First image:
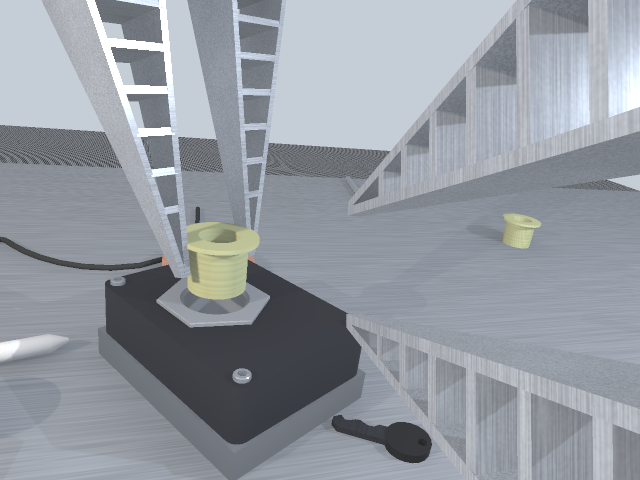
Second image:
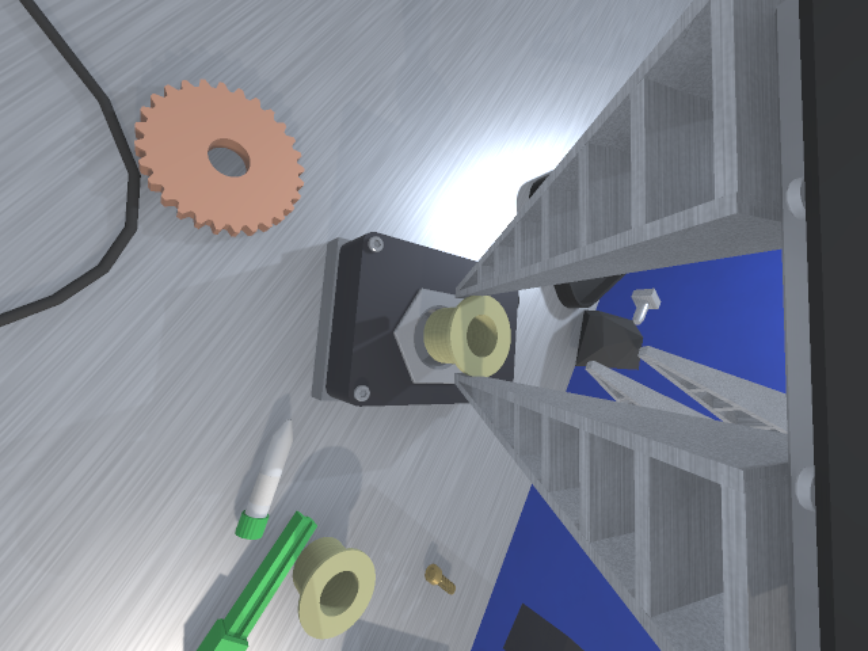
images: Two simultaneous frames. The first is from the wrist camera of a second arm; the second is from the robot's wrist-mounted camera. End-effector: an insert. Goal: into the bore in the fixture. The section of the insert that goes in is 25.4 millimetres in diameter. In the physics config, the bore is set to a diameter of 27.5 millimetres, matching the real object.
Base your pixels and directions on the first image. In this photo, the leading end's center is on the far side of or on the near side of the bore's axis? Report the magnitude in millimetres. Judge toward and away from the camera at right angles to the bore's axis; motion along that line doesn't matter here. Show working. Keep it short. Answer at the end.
The first image: leading end at (216, 286), bore at (215, 297)
The second image: leading end at (445, 335), bore at (440, 337)
Let g be the gap along the axis, d the offset away from the first image's camera, and s the offset to the right in the first image
s ≈ 0.3 mm
In the first image it looks 4.9 mm out along the axis: 0.88 g + 0.47 d = 4.9
In the second image it looks 2.6 mm out along the axis: 0.62 g - 0.58 d + 0.53 s = 2.6
Solving: g = 5.0 mm, d = 1.1 mm
Final answer: far side, 1.1 mm
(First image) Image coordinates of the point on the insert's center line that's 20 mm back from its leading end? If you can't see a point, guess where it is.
(219, 244)
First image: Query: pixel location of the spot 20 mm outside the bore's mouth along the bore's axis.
(217, 255)
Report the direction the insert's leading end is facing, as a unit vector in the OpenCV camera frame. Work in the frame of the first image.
[-0.12, 0.93, 0.35]
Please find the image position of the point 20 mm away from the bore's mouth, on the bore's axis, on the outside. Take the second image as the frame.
(469, 338)
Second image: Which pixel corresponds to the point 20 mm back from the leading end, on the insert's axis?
(475, 335)
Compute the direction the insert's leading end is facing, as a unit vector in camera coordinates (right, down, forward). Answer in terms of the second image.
[-0.60, 0.03, 0.80]
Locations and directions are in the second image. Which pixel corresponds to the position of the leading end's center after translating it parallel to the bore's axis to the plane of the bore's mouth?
(439, 335)
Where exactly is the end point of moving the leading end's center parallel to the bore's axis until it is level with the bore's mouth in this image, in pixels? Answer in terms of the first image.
(216, 295)
